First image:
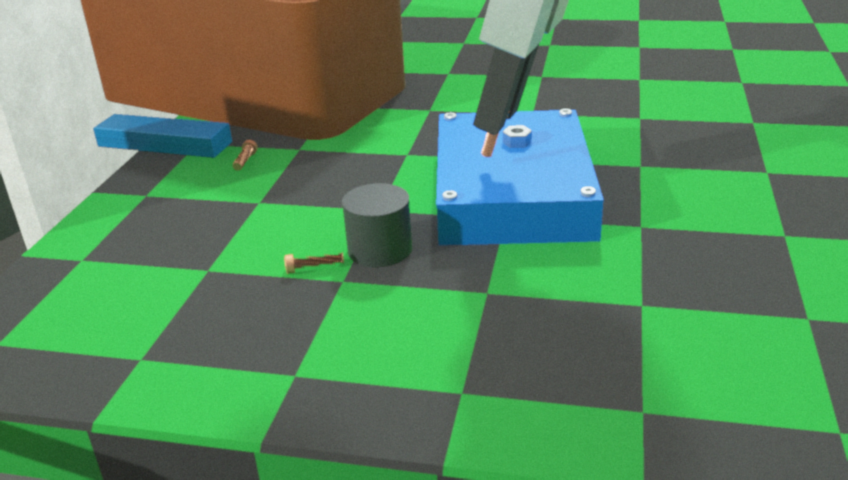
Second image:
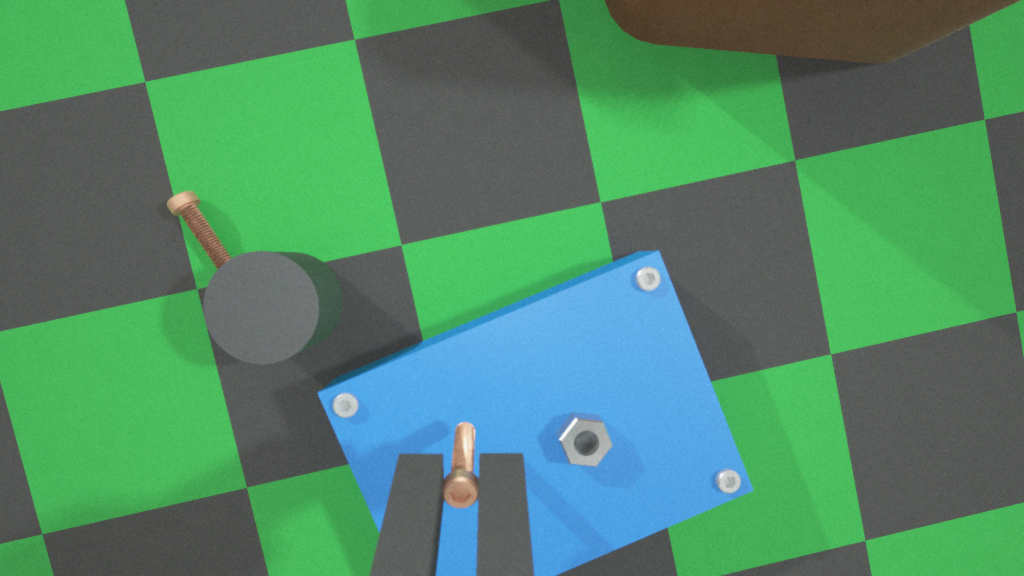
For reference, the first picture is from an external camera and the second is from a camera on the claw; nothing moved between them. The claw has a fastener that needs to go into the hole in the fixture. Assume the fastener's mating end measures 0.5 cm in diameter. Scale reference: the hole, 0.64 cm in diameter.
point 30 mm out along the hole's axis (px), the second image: (613, 491)
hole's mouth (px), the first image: (517, 130)
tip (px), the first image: (486, 154)
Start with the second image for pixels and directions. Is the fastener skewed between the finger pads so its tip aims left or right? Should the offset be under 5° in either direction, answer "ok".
ok
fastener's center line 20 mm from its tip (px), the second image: (461, 483)
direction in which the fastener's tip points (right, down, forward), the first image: [-0.21, 0.76, 0.61]
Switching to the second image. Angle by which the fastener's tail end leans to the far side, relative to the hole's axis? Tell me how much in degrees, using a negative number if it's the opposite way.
16
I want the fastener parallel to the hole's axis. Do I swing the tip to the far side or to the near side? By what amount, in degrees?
far side, 16°
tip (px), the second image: (465, 430)
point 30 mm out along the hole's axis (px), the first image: (517, 68)
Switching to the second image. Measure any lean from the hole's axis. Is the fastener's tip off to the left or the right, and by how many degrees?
The right, 4°
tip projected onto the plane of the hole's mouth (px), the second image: (465, 429)
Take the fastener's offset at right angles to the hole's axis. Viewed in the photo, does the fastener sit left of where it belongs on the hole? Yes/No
Yes
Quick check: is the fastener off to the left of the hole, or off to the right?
It's off to the left.
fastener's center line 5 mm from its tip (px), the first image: (489, 145)
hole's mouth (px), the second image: (586, 443)
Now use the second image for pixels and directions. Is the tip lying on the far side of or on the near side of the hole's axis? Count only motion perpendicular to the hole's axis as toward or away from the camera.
near side
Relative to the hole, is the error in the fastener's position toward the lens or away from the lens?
Toward the lens
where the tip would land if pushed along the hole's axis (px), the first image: (486, 156)
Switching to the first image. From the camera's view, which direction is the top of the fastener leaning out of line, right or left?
Right
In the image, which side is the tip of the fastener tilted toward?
Left
